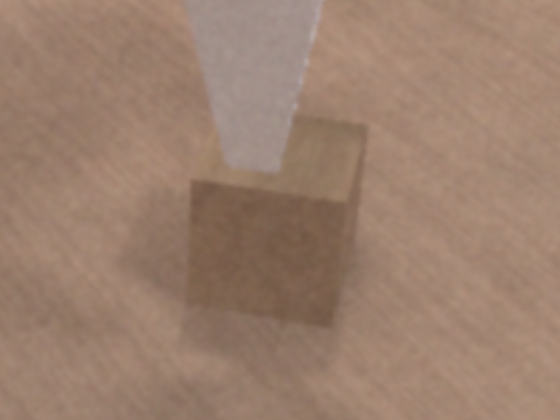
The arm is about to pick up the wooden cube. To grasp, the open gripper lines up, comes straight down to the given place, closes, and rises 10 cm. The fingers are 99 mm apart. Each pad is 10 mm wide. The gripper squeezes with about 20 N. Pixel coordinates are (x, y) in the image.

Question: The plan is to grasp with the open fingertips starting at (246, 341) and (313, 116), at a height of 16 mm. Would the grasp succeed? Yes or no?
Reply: Yes
